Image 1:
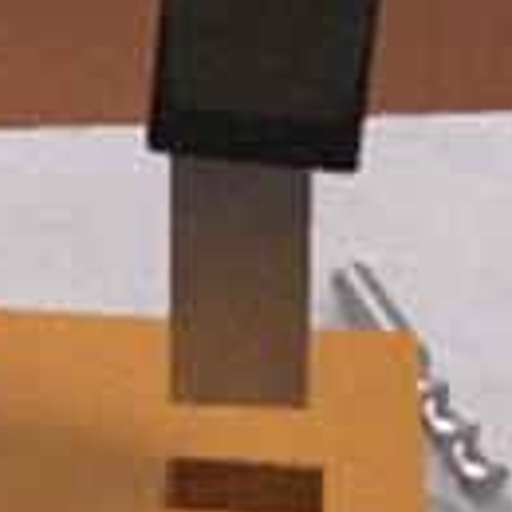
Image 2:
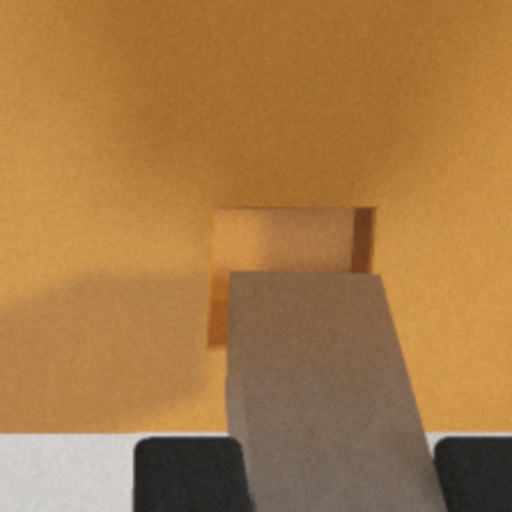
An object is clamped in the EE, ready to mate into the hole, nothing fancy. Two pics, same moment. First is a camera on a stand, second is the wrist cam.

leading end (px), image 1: (240, 383)
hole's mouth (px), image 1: (245, 487)
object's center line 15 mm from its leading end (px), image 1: (241, 244)
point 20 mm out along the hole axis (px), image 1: (253, 302)
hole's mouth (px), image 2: (290, 279)
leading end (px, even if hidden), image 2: (300, 335)
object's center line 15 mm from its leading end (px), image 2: (317, 428)
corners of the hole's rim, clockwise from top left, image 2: (214, 210), (373, 209), (363, 347), (209, 347)
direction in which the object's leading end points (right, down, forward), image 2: [0.06, -0.32, 0.95]
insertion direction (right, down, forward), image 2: [0.00, -0.34, 0.94]
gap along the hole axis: 11.5 mm
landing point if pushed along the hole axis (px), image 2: (283, 271)
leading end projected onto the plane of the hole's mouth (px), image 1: (235, 488)
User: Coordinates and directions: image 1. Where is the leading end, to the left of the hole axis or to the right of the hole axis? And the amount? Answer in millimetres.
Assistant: left, 1.0 mm
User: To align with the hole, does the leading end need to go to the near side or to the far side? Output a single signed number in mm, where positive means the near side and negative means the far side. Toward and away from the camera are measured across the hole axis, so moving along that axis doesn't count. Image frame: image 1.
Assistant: -0.6
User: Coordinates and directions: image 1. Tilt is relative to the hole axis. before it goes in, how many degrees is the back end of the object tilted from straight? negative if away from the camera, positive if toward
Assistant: +3°
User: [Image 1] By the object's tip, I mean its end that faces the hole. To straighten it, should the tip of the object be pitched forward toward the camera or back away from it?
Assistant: The tip should be pitched forward toward the camera.
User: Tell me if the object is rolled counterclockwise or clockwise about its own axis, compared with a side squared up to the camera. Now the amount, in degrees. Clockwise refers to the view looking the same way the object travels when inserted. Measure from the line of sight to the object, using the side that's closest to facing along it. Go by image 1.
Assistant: clockwise, 2°
